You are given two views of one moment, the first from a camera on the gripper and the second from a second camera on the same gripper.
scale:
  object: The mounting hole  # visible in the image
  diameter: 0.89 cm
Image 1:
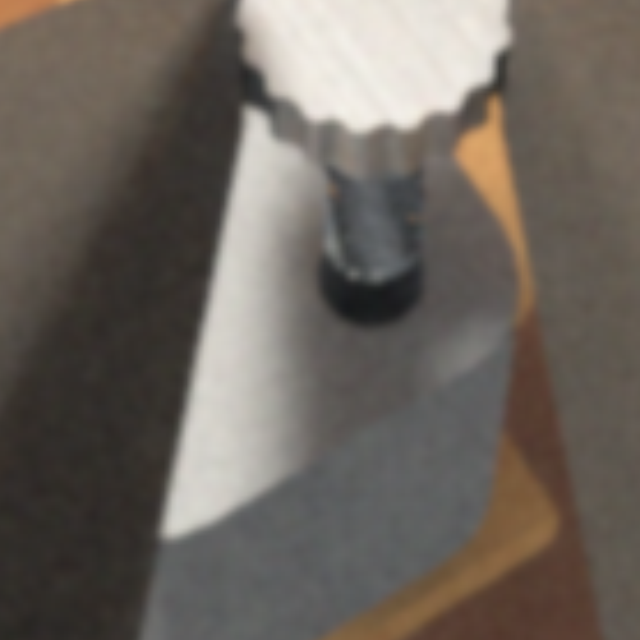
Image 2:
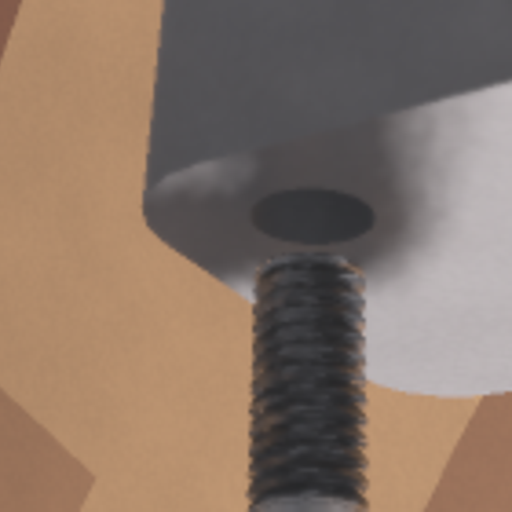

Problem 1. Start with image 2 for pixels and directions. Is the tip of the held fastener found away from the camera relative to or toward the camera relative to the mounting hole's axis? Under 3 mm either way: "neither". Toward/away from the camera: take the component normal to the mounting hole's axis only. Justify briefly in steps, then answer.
Image 2: tip at (309, 274), mounting hole at (312, 217)
Image 1: tip at (373, 235), mounting hole at (371, 275)
Let g be the gap along the axis, d the offset away from image 2's camera, and s the offset to the right in image 2
s ≈ -0.1 mm
In image 2 it looks 3.8 mm out along the axis: 0.91 g + 0.42 d = 3.8
In image 1 it looks 3.1 mm out along the axis: 0.46 g + 0.89 d - 0.03 s = 3.1
Solving: g = 3.4 mm, d = 1.7 mm
So: neither
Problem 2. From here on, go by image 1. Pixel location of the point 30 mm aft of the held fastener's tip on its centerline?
(373, 29)
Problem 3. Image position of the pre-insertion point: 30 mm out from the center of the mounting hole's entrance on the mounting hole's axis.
(378, 69)
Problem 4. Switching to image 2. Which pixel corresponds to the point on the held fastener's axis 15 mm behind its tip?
(307, 506)
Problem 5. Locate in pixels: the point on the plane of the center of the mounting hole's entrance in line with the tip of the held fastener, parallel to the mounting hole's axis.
(310, 228)
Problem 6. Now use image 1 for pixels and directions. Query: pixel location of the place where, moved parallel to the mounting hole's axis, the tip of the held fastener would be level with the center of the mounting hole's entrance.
(372, 256)
